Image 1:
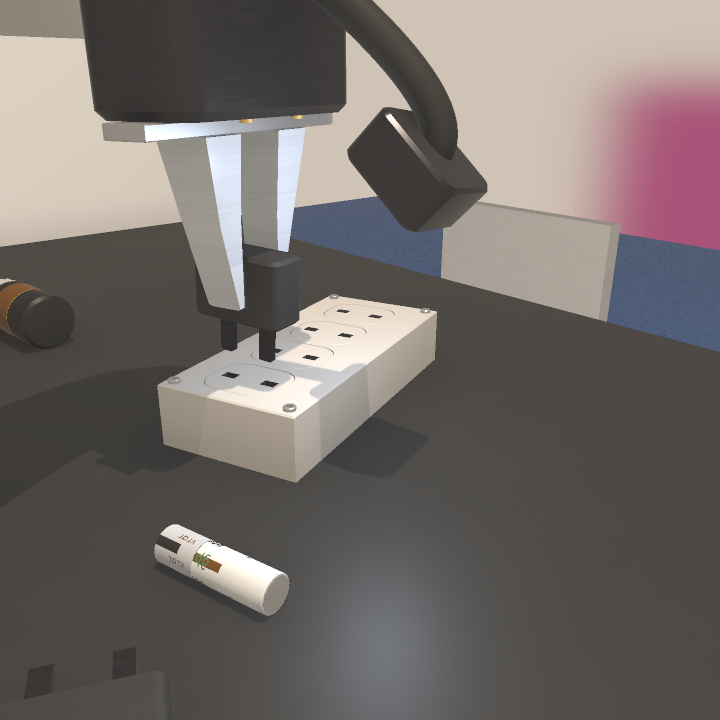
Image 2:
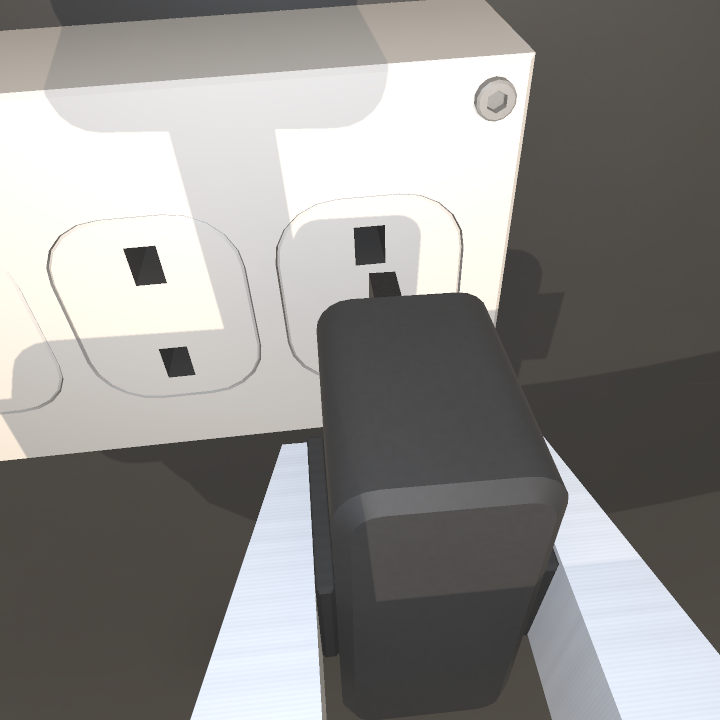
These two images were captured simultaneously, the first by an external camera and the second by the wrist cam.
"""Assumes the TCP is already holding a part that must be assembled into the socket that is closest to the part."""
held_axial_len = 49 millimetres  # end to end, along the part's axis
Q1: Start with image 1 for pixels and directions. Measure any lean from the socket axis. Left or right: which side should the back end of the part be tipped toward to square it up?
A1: Left
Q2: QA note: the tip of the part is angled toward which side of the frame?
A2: Left
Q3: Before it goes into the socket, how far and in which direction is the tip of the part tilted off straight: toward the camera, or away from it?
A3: 1.7° away from the camera
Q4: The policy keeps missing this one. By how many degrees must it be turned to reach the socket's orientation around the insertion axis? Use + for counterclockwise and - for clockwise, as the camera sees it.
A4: 2.1°
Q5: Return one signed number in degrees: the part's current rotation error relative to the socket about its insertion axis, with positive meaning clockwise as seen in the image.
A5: 2.1
